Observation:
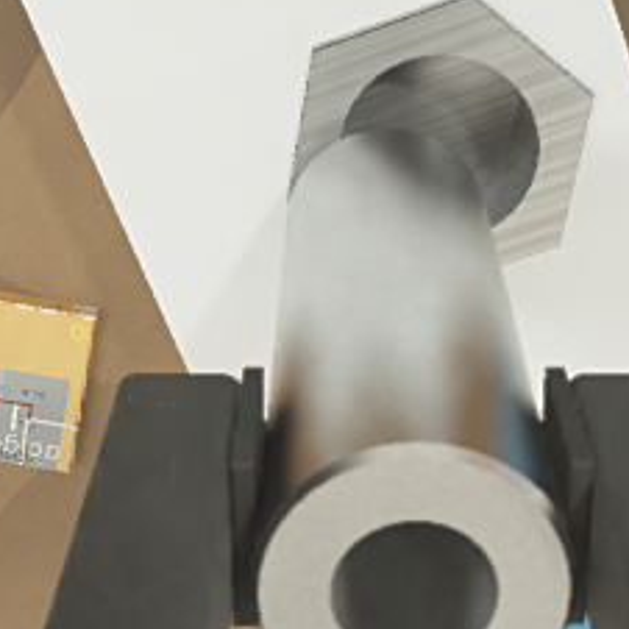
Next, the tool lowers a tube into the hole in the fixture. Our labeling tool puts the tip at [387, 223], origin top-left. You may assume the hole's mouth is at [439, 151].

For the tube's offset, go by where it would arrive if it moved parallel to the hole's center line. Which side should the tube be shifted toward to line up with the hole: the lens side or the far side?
the lens side
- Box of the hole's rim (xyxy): [338, 54, 539, 243]
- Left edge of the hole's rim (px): [339, 163]
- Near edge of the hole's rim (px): [427, 55]
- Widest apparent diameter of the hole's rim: 201 px
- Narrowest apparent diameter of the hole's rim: 187 px
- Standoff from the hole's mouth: 3.4 mm
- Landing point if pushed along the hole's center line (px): [386, 214]
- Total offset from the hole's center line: 13.7 mm
